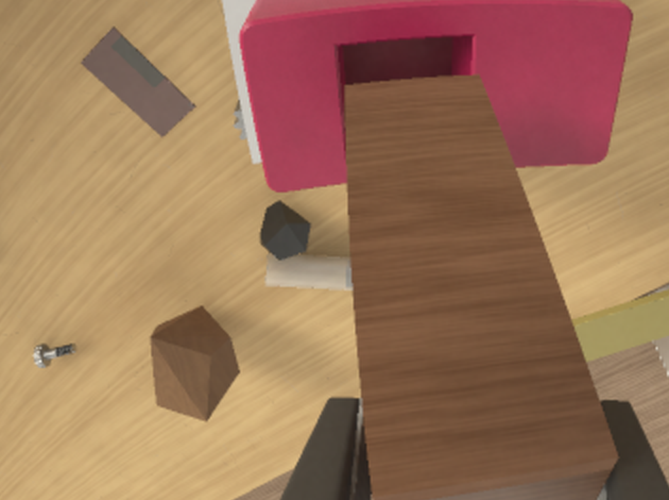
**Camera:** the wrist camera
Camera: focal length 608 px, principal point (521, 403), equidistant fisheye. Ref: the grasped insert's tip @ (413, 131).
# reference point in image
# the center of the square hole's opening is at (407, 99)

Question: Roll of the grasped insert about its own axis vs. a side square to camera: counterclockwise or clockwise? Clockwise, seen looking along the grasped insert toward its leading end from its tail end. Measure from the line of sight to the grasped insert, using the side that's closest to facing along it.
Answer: clockwise
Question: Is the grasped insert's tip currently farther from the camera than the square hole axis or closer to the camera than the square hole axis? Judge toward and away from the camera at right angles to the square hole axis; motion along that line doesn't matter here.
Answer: farther
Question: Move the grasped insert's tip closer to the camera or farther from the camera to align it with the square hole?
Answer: closer
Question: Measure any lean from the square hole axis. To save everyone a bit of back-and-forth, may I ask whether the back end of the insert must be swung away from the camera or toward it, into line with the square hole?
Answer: Toward
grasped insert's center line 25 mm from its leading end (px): (422, 179)
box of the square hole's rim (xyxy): [337, 36, 473, 160]
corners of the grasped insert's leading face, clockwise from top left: (349, 86), (474, 76), (469, 172), (359, 183)
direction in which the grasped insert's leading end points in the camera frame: [-0.22, -0.84, 0.50]
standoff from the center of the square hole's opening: 18.2 mm
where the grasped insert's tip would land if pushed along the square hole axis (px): (408, 106)
